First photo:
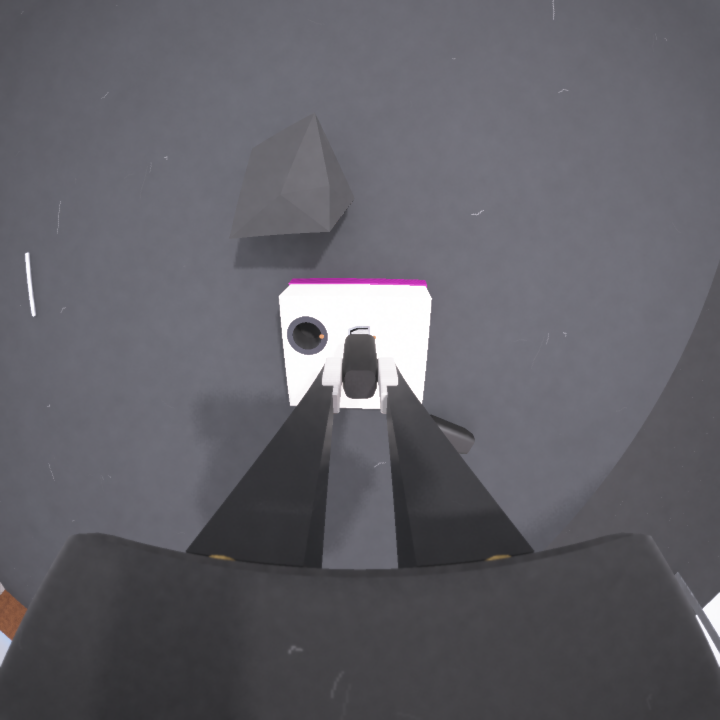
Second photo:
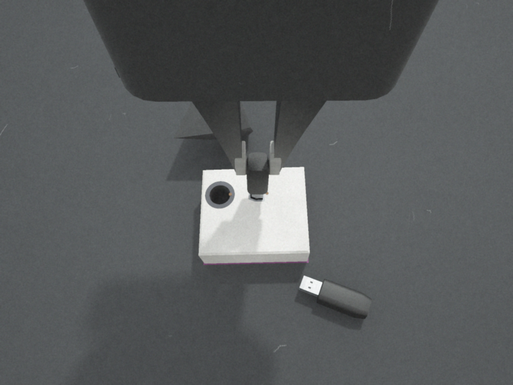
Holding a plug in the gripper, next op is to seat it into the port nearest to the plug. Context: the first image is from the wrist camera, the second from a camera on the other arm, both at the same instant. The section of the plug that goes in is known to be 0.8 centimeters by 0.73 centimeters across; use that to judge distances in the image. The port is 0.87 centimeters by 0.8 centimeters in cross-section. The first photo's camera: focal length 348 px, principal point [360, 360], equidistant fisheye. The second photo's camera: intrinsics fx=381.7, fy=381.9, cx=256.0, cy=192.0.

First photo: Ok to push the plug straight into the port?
Not yet. Swing the plug's rear end 3° left, pivoting on its leading end. Shift the plug 0.6 mm left. Then push it straight in.

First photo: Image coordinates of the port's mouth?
[358, 336]

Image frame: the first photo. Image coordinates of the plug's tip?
[360, 337]

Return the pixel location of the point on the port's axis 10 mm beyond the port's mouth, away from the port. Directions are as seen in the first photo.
[357, 346]

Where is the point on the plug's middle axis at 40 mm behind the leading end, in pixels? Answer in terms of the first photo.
[360, 383]

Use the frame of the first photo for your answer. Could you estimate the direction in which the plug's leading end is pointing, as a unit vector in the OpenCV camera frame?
[0.00, -0.44, 0.90]

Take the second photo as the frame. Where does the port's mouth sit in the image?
[256, 193]

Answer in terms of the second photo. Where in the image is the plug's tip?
[257, 192]

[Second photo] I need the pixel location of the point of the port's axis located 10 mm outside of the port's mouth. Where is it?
[255, 187]

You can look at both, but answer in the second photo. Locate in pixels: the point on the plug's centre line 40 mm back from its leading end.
[257, 162]

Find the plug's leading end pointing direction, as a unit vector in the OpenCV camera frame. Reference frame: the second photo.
[0.00, 0.40, 0.92]

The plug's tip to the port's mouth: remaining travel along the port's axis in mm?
1.4 mm

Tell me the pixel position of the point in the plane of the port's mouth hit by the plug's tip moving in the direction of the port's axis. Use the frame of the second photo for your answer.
[257, 193]

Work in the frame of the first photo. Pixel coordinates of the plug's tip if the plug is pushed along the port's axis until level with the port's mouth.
[360, 336]
